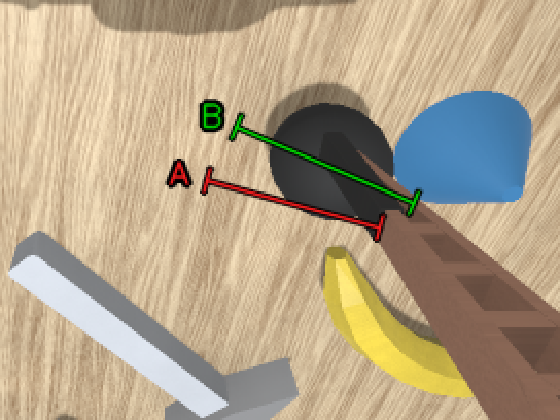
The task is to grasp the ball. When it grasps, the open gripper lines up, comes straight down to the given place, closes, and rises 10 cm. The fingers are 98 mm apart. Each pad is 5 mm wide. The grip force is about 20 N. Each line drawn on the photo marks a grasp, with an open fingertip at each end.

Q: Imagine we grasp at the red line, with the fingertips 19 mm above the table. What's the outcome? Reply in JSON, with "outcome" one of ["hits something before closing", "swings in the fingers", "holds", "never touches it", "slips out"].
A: {"outcome": "never touches it"}
